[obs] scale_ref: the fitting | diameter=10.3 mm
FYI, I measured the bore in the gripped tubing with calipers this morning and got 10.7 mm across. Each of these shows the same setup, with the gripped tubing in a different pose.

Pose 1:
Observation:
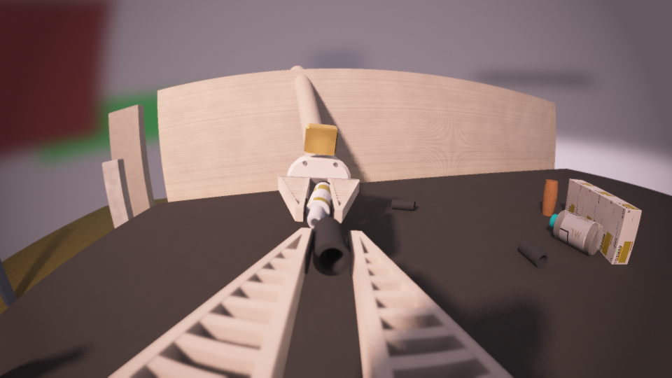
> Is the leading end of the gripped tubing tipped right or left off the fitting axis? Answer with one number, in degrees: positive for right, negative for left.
-5
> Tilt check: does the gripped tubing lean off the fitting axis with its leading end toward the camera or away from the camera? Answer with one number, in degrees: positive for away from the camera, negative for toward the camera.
1
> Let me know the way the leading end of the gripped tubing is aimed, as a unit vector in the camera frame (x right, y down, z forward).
[-0.08, -0.22, 0.97]

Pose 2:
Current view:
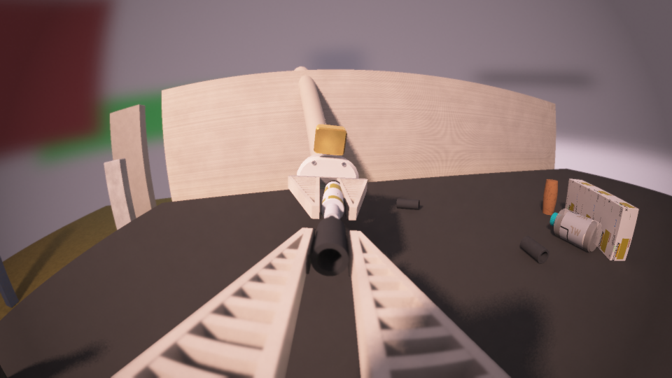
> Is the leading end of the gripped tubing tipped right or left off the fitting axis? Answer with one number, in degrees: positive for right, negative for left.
0
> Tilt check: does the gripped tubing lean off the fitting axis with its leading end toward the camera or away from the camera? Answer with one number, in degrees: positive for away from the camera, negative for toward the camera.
0
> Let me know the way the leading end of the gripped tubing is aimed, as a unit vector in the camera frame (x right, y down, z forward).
[0.00, -0.22, 0.97]

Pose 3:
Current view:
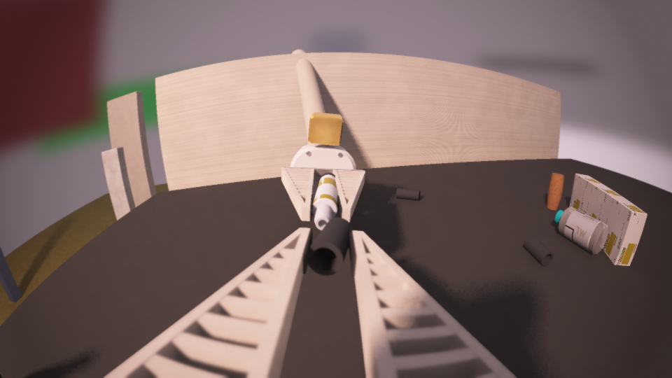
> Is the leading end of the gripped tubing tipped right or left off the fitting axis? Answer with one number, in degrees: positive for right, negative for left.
10
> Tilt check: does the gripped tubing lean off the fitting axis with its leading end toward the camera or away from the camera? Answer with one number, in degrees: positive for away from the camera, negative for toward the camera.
4
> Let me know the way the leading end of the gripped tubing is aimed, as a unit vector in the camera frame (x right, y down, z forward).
[0.18, -0.21, 0.96]

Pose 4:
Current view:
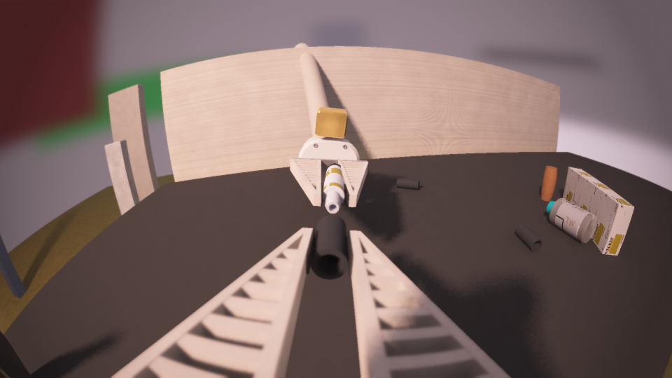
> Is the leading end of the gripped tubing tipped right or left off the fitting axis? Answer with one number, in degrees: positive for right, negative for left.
0
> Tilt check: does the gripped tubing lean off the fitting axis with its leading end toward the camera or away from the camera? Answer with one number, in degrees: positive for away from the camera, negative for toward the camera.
0
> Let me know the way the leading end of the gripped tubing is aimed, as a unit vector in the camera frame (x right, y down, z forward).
[0.02, -0.33, 0.94]

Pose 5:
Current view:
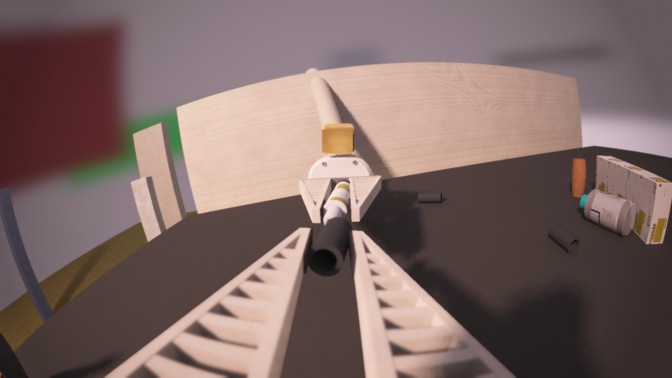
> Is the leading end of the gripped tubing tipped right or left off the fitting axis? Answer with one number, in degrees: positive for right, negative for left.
3
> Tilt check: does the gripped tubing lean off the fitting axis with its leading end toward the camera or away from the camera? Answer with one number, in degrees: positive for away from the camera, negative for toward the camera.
-1
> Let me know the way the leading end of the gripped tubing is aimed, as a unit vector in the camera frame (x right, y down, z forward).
[0.17, -0.23, 0.96]
